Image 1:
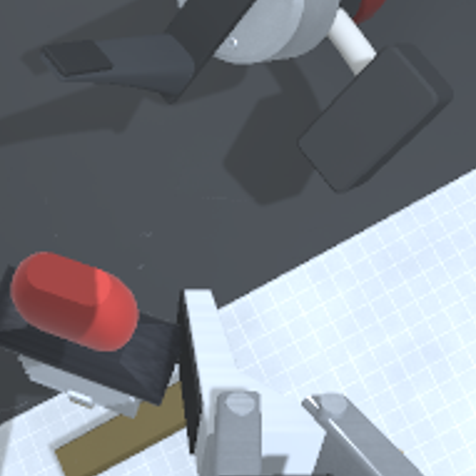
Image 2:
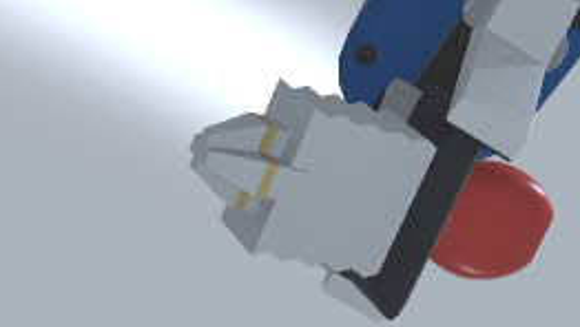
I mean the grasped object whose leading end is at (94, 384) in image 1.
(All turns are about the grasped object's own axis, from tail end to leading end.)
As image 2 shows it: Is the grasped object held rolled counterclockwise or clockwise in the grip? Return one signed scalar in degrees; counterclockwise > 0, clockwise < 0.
21.7
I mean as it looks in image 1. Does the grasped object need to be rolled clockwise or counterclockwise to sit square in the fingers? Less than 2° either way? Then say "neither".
counterclockwise
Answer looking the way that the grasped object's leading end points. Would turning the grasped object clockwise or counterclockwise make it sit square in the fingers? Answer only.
counterclockwise
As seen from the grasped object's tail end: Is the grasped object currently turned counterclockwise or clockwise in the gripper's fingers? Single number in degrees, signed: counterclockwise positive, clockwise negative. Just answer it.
-21.7
